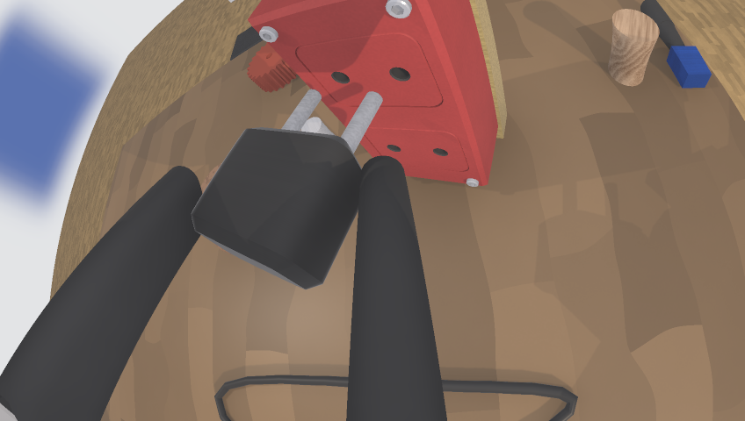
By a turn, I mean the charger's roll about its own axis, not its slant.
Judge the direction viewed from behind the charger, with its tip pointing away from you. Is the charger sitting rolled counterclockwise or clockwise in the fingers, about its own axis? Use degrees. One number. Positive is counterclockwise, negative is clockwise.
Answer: 18
